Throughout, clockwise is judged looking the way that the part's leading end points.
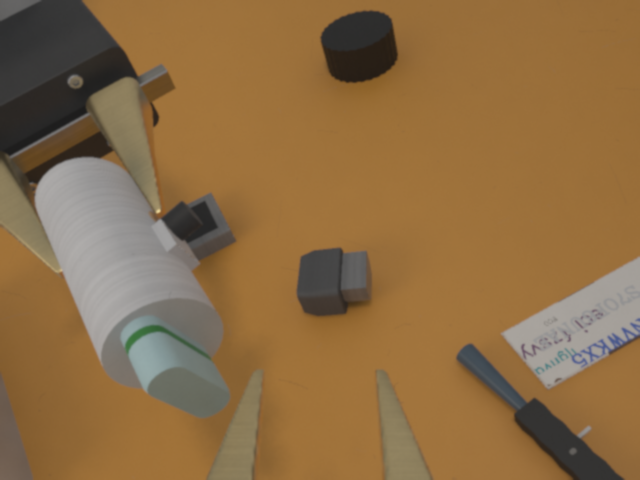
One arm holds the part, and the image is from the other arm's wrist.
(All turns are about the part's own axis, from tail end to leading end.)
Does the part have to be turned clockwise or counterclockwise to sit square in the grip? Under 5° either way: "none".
Counterclockwise

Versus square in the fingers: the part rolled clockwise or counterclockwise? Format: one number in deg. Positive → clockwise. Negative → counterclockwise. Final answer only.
12
